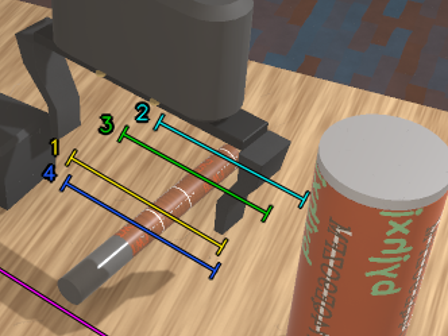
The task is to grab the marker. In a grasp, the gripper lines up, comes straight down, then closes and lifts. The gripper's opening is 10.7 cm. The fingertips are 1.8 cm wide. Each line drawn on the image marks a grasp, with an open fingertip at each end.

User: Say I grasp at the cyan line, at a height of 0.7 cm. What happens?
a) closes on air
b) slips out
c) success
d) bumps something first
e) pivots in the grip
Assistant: c
